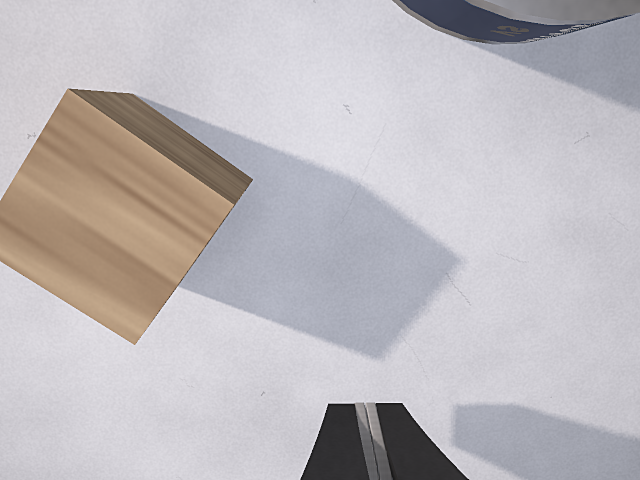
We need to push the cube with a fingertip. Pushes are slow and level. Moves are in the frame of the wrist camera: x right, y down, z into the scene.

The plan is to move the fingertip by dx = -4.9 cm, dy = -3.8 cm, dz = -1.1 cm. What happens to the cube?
It slides, and turns clockwise by about 35° (seen from above).

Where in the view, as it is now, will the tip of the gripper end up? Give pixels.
[139, 268]
